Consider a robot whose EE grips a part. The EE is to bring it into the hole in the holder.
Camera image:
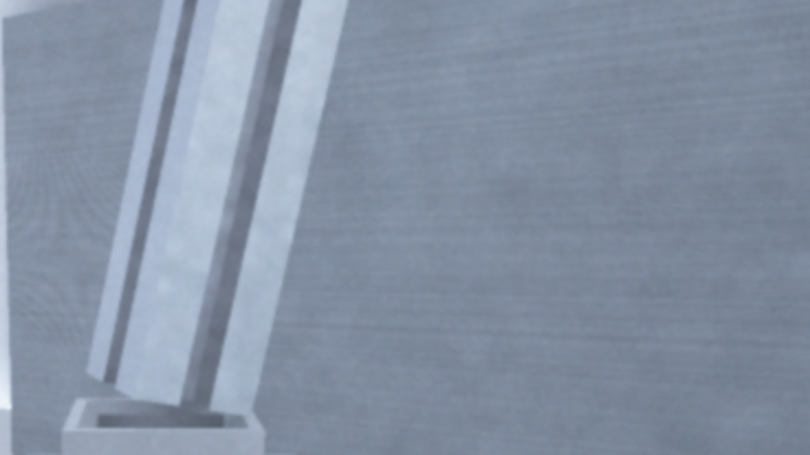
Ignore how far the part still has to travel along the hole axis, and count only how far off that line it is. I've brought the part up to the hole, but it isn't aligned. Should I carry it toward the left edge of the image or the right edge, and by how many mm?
The left edge, 0.7 mm

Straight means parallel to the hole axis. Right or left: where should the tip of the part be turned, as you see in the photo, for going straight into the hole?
right

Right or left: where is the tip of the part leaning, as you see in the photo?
left
